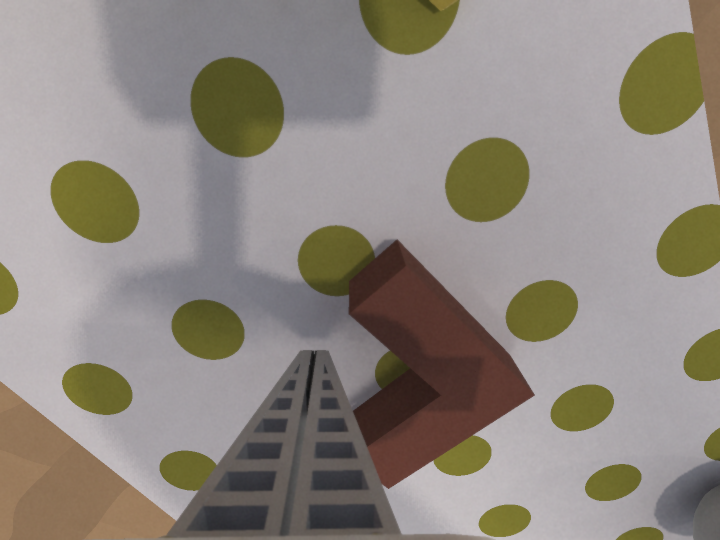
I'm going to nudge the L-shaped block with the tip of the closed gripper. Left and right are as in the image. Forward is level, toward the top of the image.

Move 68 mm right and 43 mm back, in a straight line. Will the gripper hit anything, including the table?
Yes.
